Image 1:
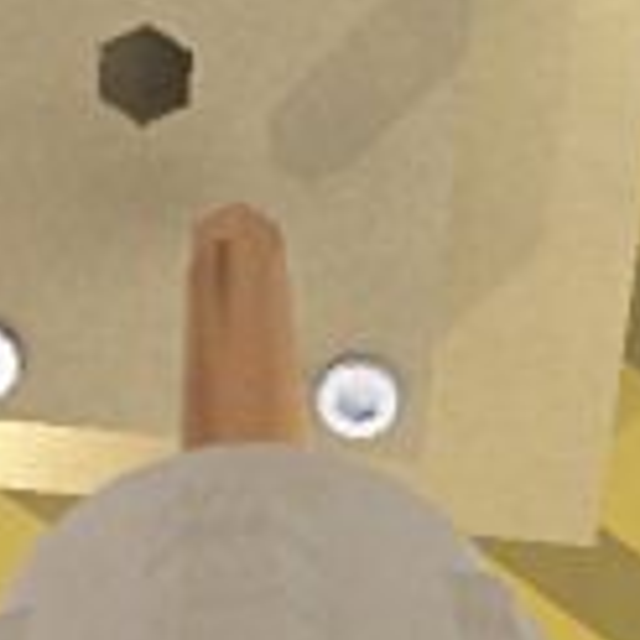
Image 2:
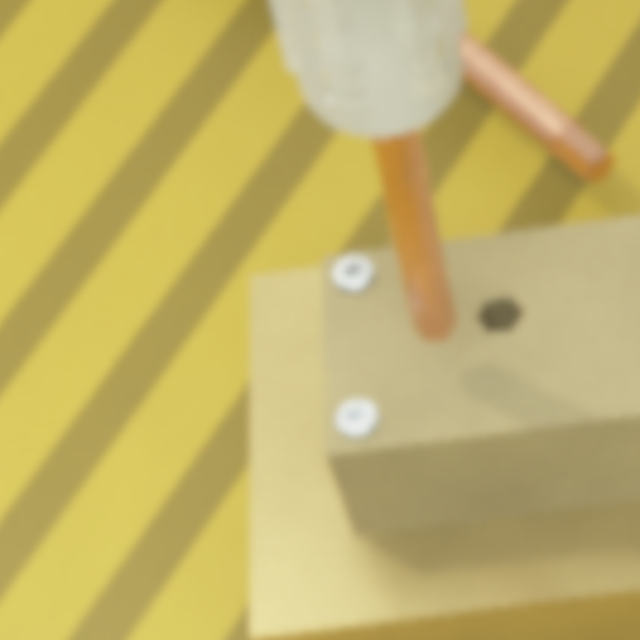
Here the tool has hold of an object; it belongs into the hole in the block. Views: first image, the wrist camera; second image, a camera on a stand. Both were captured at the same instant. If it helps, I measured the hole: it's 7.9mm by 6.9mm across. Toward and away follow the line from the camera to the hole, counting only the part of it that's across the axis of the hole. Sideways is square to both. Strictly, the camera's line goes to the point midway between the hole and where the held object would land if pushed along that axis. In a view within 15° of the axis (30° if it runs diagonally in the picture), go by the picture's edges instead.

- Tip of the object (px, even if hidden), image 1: x=236, y=247
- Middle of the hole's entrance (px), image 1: x=144, y=75
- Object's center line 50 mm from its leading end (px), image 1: x=246, y=519
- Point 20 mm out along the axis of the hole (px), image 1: x=105, y=151
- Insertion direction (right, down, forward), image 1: [0.05, -0.36, 0.93]
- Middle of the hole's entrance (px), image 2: x=499, y=314
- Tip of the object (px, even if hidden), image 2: x=435, y=326
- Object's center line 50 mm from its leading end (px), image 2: x=397, y=147
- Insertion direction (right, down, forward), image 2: [0.10, 0.56, 0.82]
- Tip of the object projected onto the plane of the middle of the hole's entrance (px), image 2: x=445, y=363
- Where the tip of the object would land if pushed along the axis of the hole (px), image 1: x=248, y=204
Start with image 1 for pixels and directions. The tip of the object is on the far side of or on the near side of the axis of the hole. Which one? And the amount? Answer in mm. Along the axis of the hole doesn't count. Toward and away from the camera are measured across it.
Far side, 7 mm
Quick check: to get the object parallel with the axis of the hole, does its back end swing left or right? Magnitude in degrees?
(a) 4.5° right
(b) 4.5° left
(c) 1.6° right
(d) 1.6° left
b
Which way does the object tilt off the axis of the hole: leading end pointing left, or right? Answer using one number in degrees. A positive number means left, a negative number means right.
4.5
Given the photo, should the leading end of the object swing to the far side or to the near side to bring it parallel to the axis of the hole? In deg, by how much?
Near side, 4.8°
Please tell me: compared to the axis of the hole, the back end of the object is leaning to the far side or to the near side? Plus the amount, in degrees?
Near side, 4.8°
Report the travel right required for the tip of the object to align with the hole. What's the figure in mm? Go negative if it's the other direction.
-11
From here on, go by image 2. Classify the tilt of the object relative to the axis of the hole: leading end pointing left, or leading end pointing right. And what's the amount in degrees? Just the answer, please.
Left, 2.3°
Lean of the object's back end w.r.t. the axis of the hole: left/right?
Right
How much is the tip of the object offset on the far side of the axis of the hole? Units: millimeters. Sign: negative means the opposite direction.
-7
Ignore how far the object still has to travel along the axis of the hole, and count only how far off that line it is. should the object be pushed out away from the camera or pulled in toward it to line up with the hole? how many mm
pushed out away from the camera, 7 mm
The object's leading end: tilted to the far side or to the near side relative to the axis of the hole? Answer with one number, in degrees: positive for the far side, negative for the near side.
6.1
